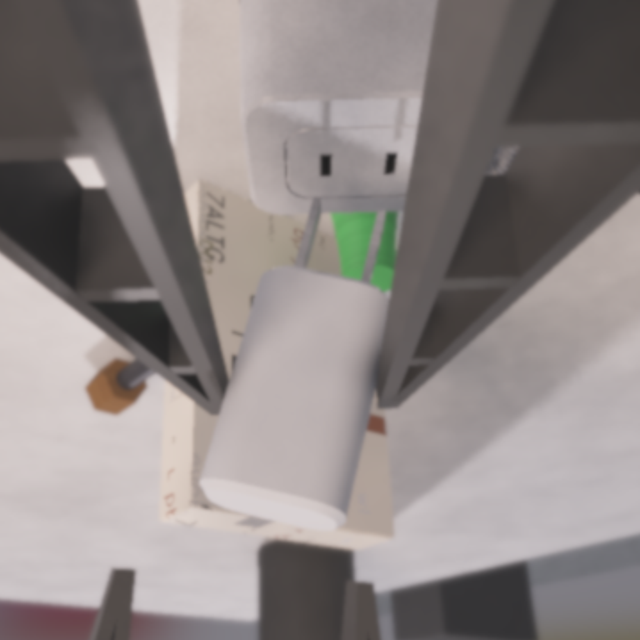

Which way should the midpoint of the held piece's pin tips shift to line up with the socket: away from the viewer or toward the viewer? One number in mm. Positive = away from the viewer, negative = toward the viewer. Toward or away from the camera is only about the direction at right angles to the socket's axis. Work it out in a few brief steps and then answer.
Tip at [349, 212], socket at [358, 164]
Gap along the axis ≈ 8.9 mm
Pushed straight in, it lands at [346, 173]
Its miss has a component of 8.3 px away from the viewer
Scale that way ≈ 3.02 px/mm
Offset = 8.3 / 3.02 = 2.7 mm
Final answer: -2.7

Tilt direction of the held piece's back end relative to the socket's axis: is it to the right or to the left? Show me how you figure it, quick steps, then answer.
Tip at [349, 212]
50 mm back along its center line: [286, 451]
If it were straight, that would be at [364, 459]
The difference has a component of 76.8 px to the left
At about 5.72 px/mm, that's 76.8 / 5.72 = 13.4 mm
Its back end leans asin(13.4 / 50) = 16° that way, so its tip points to the right
Final answer: Left

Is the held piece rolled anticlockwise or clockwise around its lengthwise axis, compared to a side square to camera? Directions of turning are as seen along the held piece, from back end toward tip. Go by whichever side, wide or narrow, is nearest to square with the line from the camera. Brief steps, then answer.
Across its tip, its midline runs from [314, 204] to [384, 219]
Square to the camera, that would run from [314, 202] to [384, 221]
So it's rolled about 6° anticlockwise
Final answer: Anticlockwise

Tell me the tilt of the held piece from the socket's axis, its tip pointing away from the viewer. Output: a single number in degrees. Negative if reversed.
3
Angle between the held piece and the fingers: 89 deg
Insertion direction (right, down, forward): [-0.04, -0.94, 0.33]
